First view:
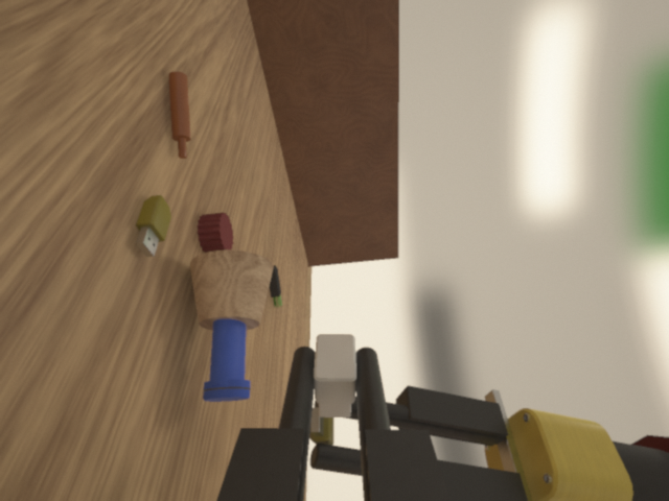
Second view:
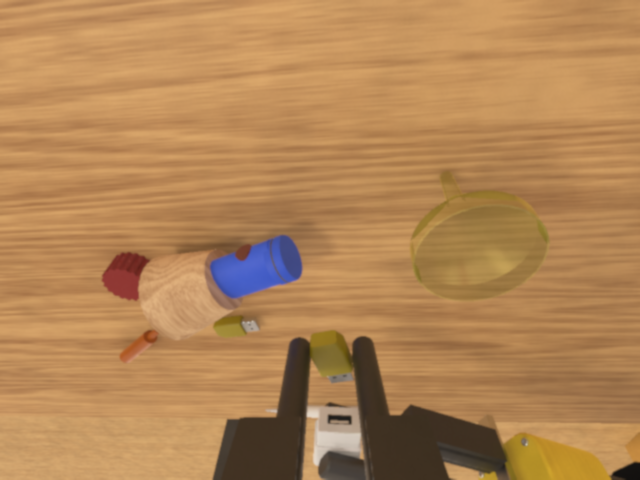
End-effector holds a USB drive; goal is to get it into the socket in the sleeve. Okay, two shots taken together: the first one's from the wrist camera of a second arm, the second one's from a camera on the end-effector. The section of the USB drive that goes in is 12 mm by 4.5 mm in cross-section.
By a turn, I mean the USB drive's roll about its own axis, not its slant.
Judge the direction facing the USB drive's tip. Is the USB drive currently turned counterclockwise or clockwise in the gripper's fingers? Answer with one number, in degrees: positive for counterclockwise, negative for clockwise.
-1

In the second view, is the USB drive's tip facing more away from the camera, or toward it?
away
